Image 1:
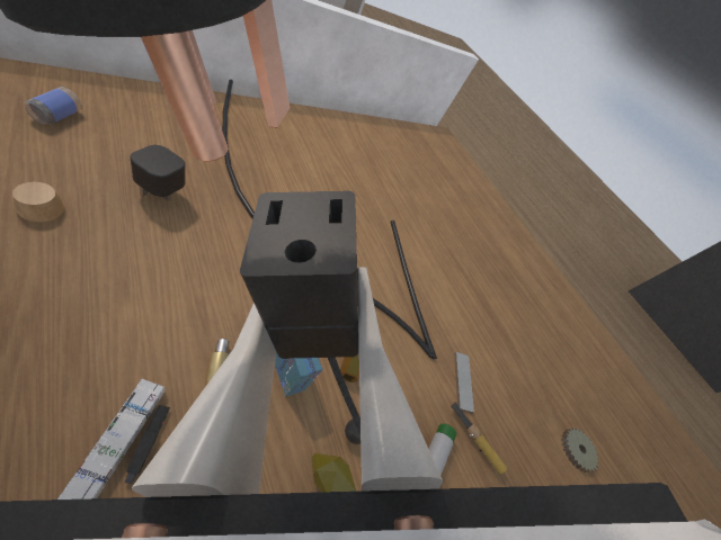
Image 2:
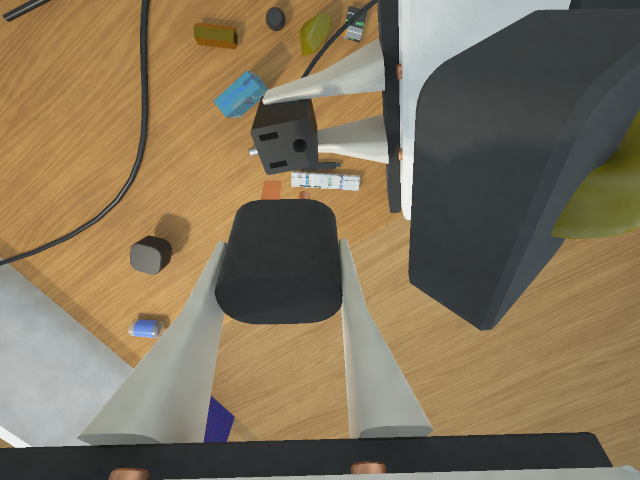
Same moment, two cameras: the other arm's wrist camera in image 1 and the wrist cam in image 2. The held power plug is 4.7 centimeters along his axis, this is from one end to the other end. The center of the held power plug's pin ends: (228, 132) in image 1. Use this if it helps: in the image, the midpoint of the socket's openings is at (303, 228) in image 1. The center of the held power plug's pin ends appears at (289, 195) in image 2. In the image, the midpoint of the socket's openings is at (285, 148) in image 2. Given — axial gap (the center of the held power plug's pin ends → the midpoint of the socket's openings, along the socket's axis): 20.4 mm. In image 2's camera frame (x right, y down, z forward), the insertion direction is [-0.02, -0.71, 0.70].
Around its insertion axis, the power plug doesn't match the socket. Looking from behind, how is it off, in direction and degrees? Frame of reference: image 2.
Clockwise by 11°
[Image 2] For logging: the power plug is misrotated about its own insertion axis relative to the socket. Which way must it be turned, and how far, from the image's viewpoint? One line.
counterclockwise 11 degrees
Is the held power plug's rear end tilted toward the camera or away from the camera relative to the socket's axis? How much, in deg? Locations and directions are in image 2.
0°
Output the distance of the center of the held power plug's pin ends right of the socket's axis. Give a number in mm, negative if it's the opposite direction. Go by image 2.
3.1
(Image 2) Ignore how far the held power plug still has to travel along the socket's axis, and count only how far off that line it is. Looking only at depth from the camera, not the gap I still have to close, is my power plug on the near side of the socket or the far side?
It's on the far side.
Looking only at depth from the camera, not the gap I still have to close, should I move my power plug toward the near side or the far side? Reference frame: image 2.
Toward the near side.
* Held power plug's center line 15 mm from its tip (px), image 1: (188, 10)
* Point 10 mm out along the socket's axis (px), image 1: (295, 187)
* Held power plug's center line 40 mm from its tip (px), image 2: (281, 281)
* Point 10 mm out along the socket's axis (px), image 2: (284, 161)
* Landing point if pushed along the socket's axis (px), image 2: (291, 166)
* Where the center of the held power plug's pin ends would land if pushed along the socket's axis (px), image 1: (261, 230)
